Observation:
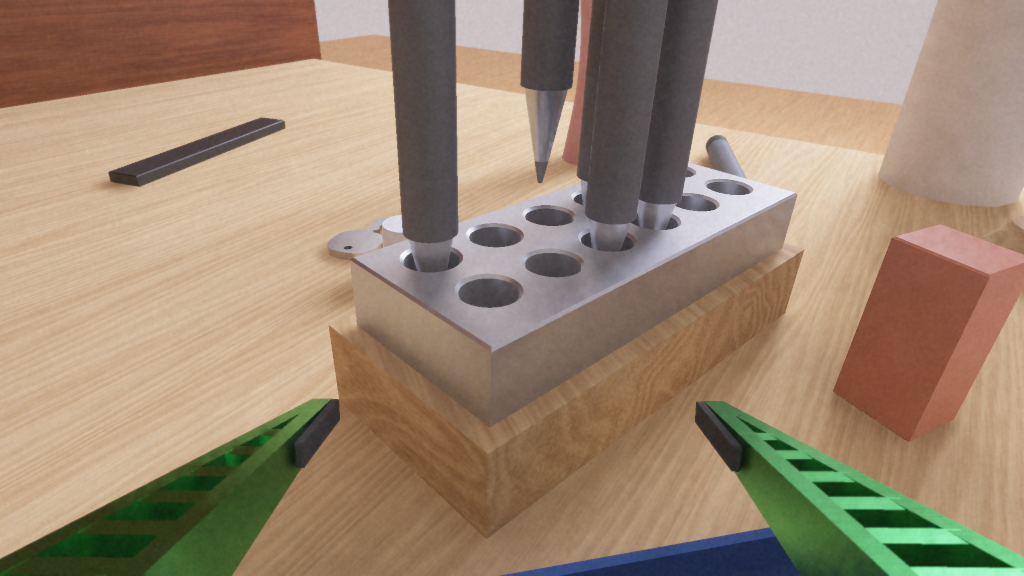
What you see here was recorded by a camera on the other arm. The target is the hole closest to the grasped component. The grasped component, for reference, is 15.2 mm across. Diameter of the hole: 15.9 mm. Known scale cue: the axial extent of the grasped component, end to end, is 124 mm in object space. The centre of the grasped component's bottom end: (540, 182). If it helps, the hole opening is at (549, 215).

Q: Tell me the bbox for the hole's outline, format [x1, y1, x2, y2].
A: [525, 206, 573, 224]

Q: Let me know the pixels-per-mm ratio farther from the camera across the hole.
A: 1.2

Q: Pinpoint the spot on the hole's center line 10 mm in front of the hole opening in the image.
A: (551, 185)

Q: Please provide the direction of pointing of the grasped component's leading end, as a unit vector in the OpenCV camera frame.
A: [-0.03, 0.86, 0.51]

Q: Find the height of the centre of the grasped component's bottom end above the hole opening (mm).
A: 11.6

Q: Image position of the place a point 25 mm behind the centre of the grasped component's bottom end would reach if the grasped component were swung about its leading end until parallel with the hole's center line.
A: (544, 101)

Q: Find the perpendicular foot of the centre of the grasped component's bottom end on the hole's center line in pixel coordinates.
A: (551, 181)

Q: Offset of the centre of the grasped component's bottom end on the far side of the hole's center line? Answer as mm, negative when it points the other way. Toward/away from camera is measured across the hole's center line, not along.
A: -1.8

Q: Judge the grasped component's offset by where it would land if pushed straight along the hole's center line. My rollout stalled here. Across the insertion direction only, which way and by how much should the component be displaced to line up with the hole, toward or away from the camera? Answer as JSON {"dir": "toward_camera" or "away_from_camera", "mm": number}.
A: {"dir": "away_from_camera", "mm": 1.8}

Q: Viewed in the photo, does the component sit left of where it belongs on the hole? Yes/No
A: Yes

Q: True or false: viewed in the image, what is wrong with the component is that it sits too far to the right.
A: False

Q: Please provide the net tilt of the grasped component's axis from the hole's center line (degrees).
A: 0.3
